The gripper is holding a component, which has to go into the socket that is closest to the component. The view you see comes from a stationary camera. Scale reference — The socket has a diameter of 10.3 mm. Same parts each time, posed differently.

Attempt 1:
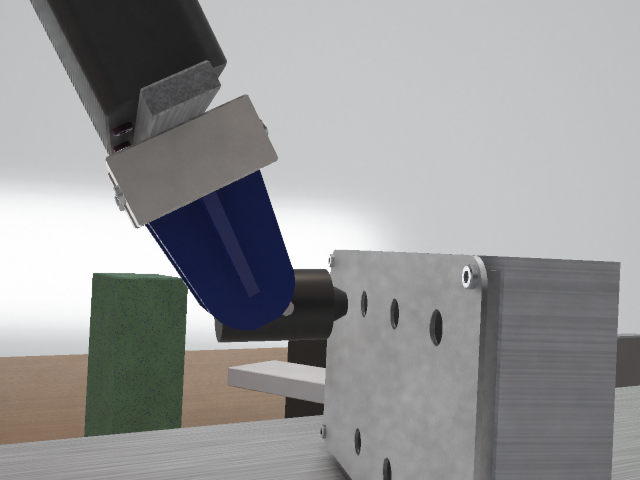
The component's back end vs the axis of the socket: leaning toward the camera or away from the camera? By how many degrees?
toward, 4 deg
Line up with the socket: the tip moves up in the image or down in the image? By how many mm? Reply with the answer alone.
down, 6.0 mm

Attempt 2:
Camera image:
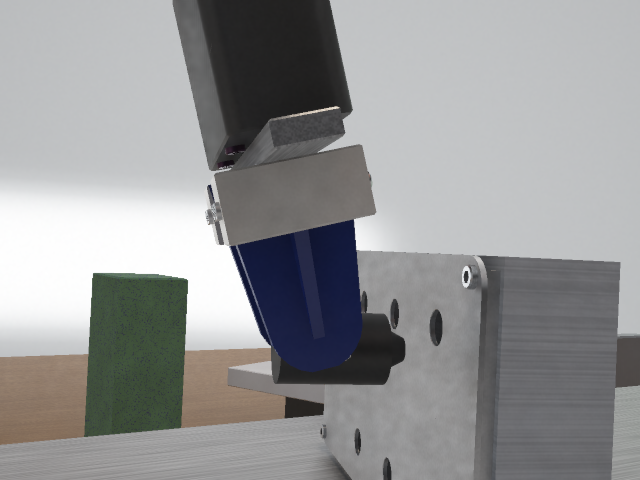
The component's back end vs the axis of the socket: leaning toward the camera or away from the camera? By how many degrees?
0 deg
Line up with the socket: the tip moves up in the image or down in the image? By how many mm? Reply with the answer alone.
up, 6.2 mm
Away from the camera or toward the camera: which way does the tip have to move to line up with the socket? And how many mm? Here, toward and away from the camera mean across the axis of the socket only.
away, 3.5 mm

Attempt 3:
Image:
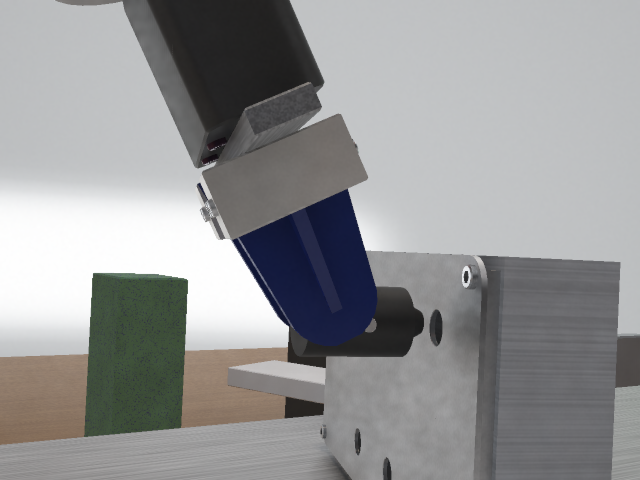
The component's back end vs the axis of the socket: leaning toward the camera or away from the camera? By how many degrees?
toward, 6 deg
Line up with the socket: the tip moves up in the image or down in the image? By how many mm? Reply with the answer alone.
down, 1.4 mm
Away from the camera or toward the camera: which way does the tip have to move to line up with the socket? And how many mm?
away, 1.2 mm
